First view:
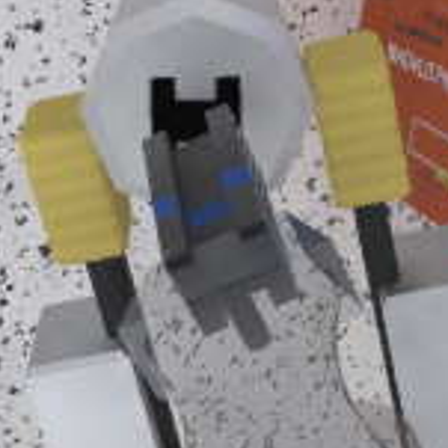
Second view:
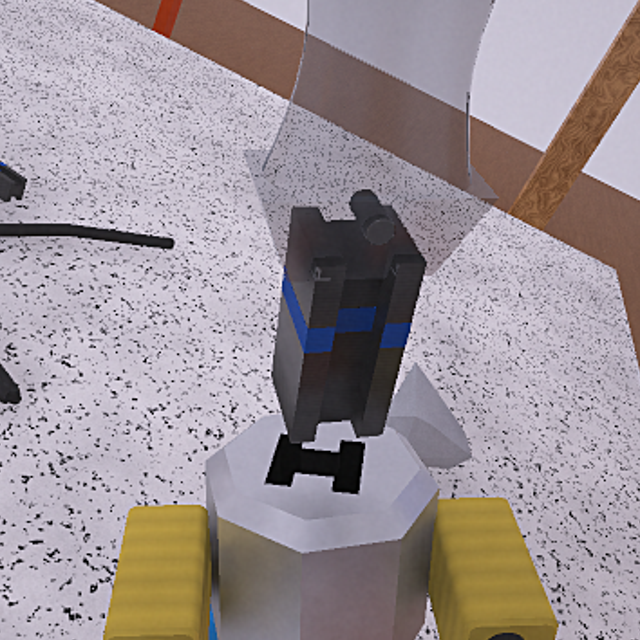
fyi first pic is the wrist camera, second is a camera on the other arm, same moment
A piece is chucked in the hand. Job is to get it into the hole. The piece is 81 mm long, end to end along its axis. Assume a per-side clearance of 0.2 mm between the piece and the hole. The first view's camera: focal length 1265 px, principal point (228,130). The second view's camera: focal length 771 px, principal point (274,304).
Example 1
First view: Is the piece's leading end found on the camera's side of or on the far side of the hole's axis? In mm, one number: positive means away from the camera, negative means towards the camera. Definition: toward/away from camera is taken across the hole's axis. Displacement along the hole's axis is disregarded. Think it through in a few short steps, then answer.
The first view: leading end at (202,155), hole at (196,121)
The second view: leading end at (324,407), hole at (317,462)
Let g be the gap along the axis, d the offset away from the first view's camera, and s the offset to the right in the first view
s ≈ 0.9 mm
In the first view it looks 3.8 mm out along the axis: 0.28 g + 0.96 d - 0.01 s = 3.8
In the second view it looks 6.1 mm out along the axis: 0.83 g - 0.55 d - 0.09 s = 6.1
Solving: g = 8.4 mm, d = 1.5 mm
Final answer: 1.5

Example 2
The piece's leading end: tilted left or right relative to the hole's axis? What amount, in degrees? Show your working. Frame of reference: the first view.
Leading end at (202,155)
30 mm back along its center line: (243,324)
If it were straight, that would be at (199,258)
The difference has a component of 47.1 px right
At about 11.03 px/mm, that's 47.1 / 11.03 = 4.3 mm
Its tail end leans asin(4.3 / 30) = 8° that way, so its leading end points left
Final answer: 8 degrees left

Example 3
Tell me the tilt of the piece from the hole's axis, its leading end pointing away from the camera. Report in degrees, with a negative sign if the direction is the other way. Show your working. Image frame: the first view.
Leading end at (202,155)
30 mm back along its center line: (243,324)
If it were straight, that would be at (199,258)
The difference has a component of 69.2 px away from the camera
At about 10.16 px/mm, that's 69.2 / 10.16 = 6.8 mm
Its tail end leans asin(6.8 / 30) = 13° that way, so its leading end points towards the camera
Final answer: -13

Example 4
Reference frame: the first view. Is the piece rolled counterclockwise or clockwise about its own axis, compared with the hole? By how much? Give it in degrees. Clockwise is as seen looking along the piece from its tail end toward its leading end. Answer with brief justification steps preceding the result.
Across its leading end, its midline runs from (162,172) to (242,137)
Matched to the hole, that would run from (158,158) to (245,152)
So it's rolled about 23° counterclockwise
Final answer: 23 degrees counterclockwise

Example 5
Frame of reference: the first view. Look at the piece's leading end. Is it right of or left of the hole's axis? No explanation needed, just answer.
right
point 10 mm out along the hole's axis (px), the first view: (194,146)
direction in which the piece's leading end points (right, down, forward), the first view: [-0.14, -0.50, 0.85]
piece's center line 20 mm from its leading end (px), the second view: (351,261)
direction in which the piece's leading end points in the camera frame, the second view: [-0.09, 0.79, 0.61]
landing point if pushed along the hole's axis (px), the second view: (322,470)
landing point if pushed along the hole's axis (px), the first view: (202,133)

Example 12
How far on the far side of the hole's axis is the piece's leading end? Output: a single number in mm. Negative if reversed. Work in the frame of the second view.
-1.6

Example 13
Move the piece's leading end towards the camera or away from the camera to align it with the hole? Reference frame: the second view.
away

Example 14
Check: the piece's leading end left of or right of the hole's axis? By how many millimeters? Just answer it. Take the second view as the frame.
0.6 mm right

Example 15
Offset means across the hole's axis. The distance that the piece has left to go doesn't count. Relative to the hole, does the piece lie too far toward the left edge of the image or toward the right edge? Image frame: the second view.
It lies too far toward the right edge.
